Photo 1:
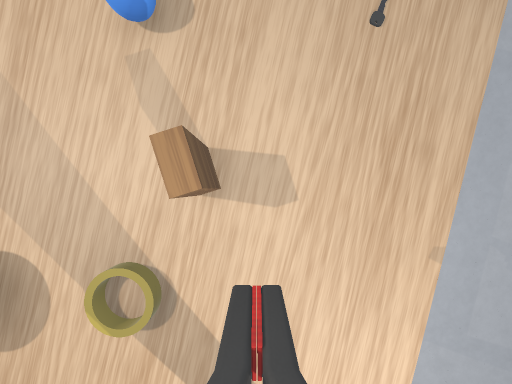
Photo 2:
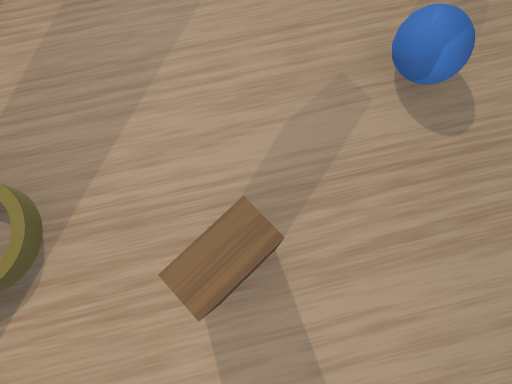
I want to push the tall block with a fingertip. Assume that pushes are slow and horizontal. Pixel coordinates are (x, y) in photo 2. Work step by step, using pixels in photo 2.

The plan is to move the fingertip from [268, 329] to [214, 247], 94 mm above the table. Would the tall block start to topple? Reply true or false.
Center of mass: [229, 259]
The push is 94 mm up, and the edge of the base is 20 mm past the center of mass.
Tipping takes table friction over about 0.2, and most tables have more.
Answer: true
